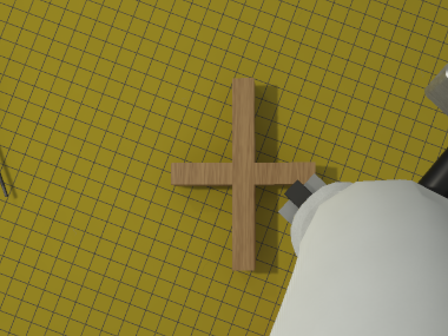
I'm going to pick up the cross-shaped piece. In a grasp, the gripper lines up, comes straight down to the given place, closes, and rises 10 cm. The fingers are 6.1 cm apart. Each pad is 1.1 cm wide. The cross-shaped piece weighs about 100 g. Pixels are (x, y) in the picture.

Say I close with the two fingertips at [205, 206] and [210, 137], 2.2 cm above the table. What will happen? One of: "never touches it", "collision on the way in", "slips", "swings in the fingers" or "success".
success
